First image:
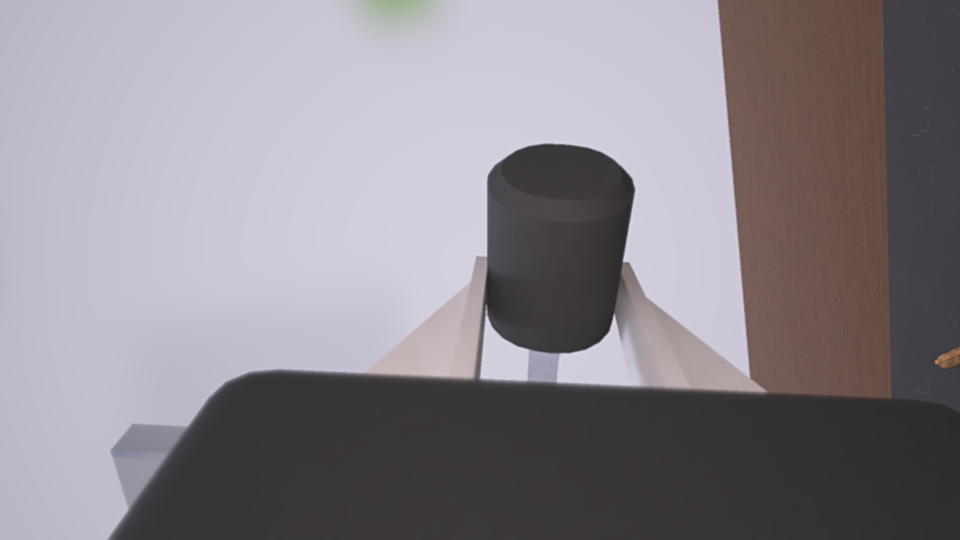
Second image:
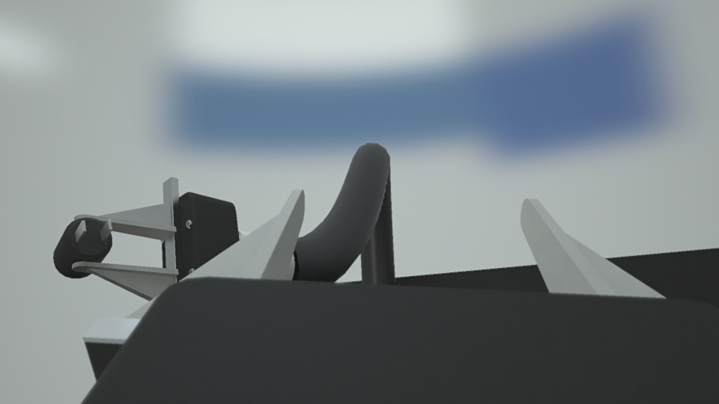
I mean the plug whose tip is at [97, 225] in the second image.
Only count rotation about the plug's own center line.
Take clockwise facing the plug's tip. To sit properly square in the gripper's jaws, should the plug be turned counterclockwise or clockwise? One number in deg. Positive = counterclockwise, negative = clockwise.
-8
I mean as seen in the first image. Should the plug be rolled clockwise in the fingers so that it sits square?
No
